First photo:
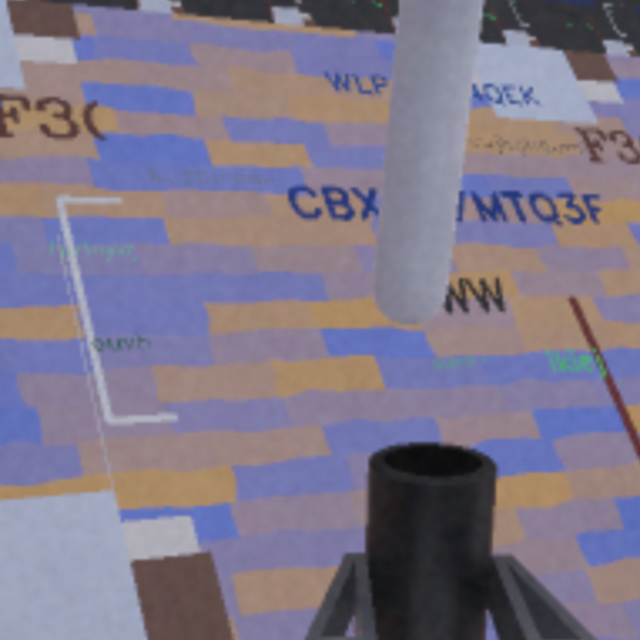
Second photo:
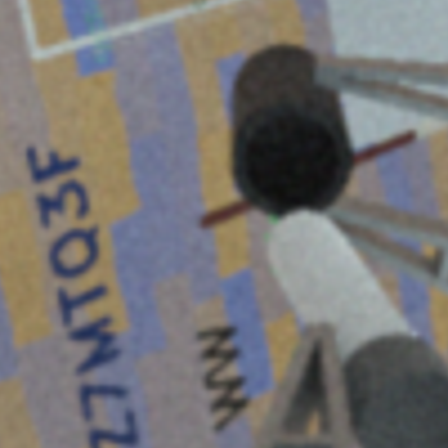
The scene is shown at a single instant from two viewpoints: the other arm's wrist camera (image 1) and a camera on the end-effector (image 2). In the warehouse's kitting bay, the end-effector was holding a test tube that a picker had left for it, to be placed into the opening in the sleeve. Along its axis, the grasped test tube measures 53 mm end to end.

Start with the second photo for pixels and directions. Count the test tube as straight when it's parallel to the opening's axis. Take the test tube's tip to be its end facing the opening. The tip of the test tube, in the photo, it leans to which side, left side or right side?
left
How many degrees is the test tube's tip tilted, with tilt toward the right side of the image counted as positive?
-9°
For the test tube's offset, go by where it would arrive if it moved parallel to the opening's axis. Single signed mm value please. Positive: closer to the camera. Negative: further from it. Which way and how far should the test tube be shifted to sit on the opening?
4.4
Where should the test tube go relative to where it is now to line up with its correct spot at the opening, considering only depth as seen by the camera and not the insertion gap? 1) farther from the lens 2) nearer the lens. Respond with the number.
2
